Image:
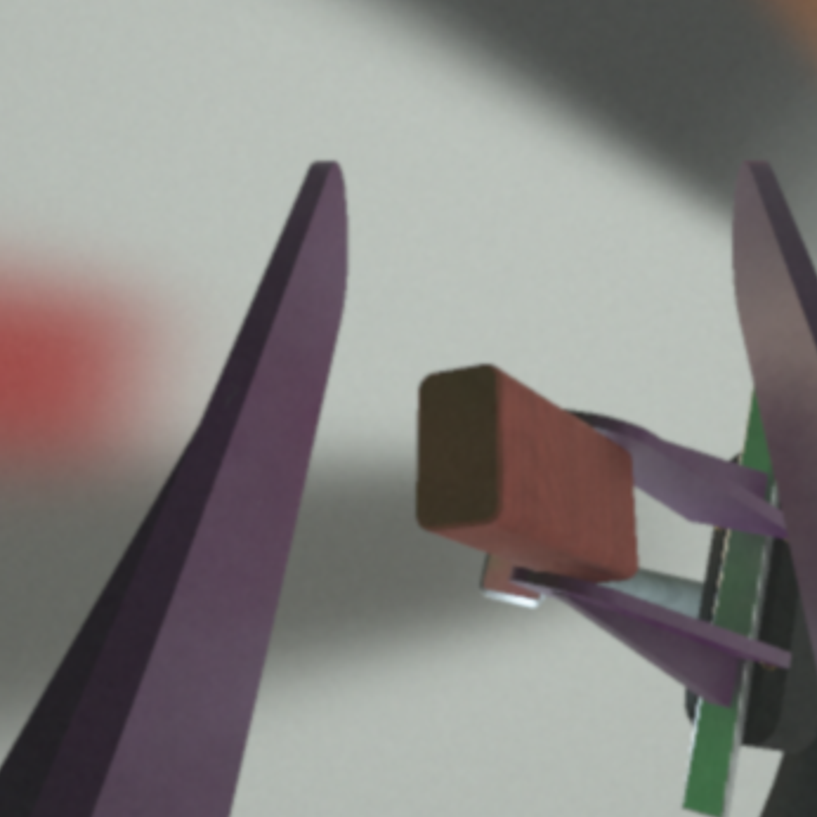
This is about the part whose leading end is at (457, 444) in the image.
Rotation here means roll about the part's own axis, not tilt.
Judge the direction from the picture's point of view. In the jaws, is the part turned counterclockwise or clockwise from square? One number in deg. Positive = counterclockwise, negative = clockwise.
15.7
